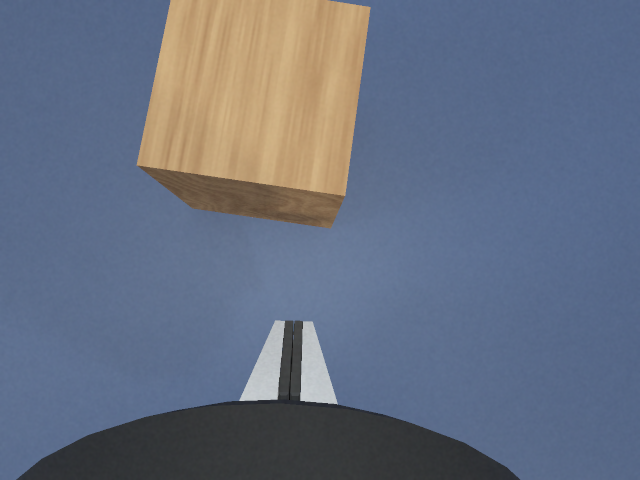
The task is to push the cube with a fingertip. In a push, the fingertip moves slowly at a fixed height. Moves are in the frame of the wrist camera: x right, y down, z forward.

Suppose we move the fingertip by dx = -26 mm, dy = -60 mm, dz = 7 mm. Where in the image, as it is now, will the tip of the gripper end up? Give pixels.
(205, 131)

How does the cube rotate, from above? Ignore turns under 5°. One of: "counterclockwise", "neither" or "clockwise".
clockwise

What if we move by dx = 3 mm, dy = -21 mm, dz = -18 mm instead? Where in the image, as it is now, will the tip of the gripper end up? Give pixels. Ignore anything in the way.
(299, 269)
